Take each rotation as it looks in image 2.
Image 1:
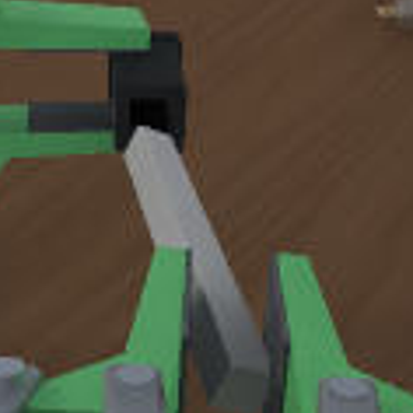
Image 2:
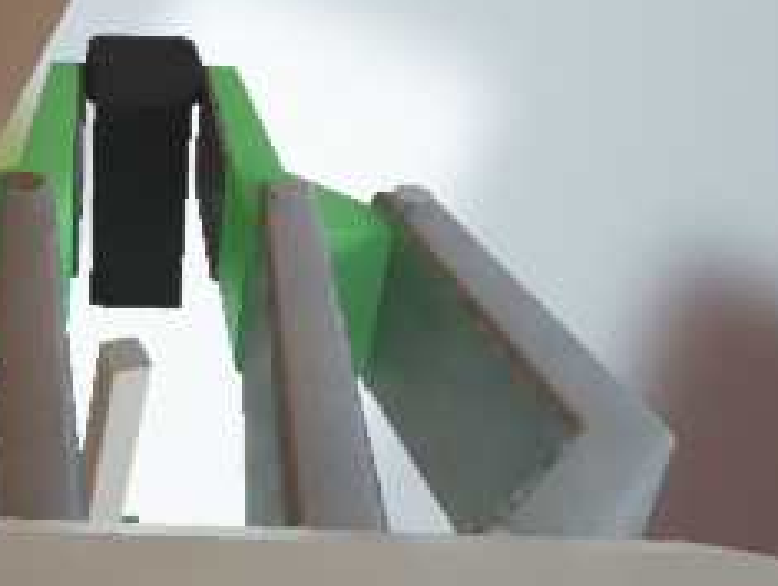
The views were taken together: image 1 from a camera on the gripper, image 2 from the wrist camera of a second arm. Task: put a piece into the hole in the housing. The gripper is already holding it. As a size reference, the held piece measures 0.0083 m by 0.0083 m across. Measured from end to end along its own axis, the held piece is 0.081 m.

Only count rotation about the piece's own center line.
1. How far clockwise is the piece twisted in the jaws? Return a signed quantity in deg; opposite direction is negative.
-24
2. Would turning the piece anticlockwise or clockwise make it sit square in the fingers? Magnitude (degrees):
clockwise, 24°
